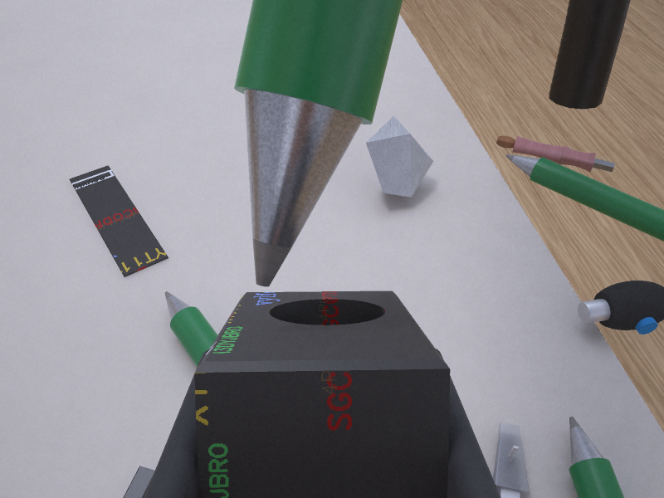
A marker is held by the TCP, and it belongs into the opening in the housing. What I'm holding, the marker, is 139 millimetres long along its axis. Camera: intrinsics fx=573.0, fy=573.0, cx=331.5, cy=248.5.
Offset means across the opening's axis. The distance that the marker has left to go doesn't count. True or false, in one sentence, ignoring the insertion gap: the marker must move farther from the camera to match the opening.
True, it must move farther from the camera.

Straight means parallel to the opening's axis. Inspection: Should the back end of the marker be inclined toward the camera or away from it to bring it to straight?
The back end should be inclined 2° away from the camera.

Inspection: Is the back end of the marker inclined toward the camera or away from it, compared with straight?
The back end is inclined 2° toward the camera.

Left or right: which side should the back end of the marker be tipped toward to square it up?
Left

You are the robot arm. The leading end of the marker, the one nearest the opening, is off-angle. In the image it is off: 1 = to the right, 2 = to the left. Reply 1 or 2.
2

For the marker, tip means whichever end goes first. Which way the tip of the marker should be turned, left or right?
It should be turned to the right.

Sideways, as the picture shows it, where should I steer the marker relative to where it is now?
Further right
